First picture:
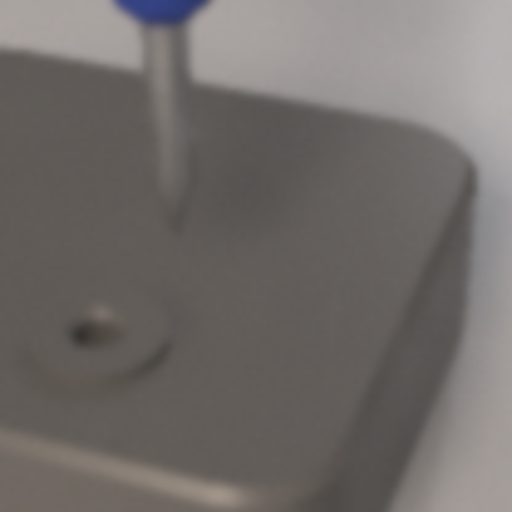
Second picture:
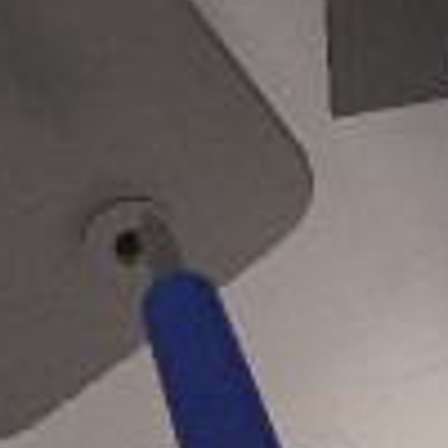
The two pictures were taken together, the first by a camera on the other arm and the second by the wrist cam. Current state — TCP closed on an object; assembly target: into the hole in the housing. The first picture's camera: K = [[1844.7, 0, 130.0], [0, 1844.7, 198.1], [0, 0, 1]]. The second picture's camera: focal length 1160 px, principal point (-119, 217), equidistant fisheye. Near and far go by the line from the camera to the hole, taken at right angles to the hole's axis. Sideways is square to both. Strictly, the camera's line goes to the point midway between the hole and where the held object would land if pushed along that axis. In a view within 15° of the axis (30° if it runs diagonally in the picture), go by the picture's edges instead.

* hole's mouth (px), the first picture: (96, 327)
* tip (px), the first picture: (175, 235)
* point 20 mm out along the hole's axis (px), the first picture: (87, 179)
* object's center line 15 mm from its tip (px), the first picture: (169, 117)
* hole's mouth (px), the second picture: (131, 246)
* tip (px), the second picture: (146, 212)
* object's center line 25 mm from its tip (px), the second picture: (174, 290)
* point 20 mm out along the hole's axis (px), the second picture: (157, 307)
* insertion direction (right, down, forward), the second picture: [0.00, -0.42, 0.91]
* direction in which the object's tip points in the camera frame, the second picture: [0.05, -0.42, 0.91]
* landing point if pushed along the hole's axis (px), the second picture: (134, 188)
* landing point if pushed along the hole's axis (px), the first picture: (177, 299)
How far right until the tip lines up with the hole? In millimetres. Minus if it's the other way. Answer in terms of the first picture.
-9.2
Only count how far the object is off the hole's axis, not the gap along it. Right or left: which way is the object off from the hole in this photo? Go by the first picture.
It's off to the right.
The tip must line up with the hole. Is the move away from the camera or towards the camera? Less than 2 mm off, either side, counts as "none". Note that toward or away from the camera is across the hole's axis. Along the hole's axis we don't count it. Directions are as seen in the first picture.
towards
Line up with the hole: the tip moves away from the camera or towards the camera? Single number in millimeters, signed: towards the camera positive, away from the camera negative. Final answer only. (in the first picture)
4.5
